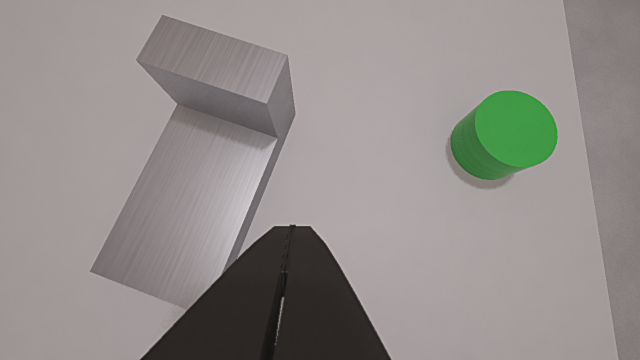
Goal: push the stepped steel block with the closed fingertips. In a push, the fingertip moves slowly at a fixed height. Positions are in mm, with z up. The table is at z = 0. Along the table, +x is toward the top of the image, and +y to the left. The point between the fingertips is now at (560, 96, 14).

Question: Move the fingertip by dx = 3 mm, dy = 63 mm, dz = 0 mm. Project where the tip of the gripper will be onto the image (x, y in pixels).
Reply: (161, 228)

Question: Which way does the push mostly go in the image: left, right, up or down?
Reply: left

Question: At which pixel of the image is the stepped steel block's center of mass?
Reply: (211, 154)

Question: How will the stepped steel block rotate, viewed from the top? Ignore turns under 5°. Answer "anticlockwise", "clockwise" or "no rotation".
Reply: clockwise
